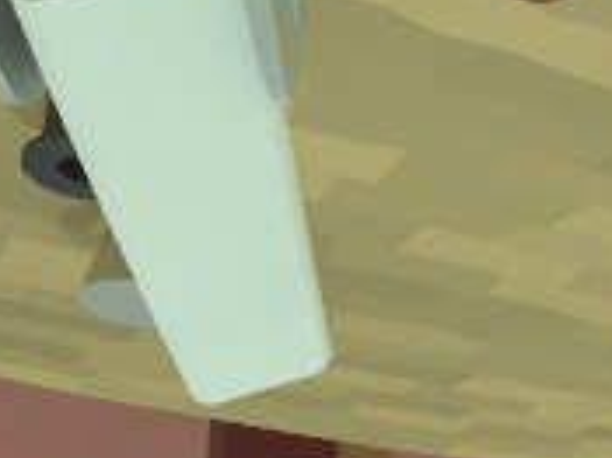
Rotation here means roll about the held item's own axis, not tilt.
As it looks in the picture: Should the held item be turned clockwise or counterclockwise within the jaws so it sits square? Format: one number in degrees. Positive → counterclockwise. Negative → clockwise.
-19.1
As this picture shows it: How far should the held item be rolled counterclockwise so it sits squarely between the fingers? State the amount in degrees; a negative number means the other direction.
-19.1
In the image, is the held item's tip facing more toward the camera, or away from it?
Away
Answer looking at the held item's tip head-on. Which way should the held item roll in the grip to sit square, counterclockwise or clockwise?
Counterclockwise
